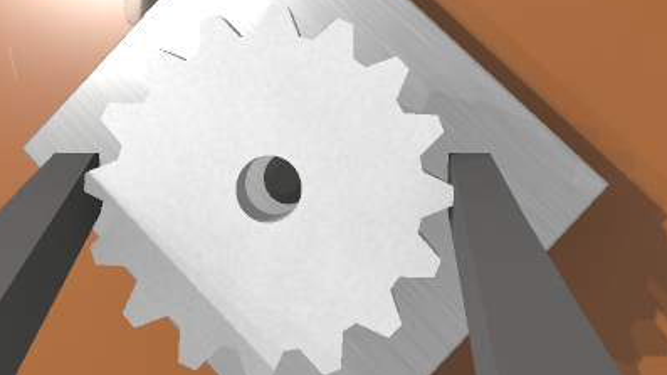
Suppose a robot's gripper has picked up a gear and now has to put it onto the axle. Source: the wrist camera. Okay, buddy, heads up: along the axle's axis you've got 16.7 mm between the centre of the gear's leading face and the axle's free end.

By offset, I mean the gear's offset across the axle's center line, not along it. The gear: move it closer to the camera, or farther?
Farther

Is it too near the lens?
Yes

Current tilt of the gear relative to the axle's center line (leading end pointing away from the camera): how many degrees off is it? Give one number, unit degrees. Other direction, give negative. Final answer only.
11

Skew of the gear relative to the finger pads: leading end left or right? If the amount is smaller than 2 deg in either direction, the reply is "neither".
neither

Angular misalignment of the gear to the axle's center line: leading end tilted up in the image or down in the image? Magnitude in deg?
up, 3 deg
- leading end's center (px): (275, 182)
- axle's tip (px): (285, 178)
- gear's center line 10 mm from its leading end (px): (269, 188)
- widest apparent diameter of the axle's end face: 30 px
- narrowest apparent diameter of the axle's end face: 28 px
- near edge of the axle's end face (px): (298, 175)
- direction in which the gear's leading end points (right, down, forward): [0.00, 0.15, 0.99]
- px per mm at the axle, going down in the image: 5.6
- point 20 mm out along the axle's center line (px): (250, 188)
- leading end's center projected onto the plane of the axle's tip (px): (302, 175)
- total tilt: 11 deg
